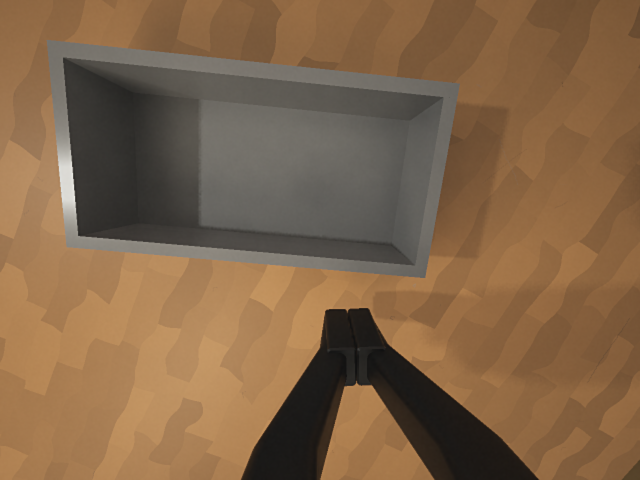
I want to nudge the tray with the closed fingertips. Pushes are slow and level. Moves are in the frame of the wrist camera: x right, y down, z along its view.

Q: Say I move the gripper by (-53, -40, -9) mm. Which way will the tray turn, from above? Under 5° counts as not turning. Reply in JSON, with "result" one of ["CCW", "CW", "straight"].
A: {"result": "CW"}

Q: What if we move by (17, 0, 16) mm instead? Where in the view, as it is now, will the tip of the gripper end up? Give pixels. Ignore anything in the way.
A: (381, 312)

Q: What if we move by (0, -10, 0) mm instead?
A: (347, 297)
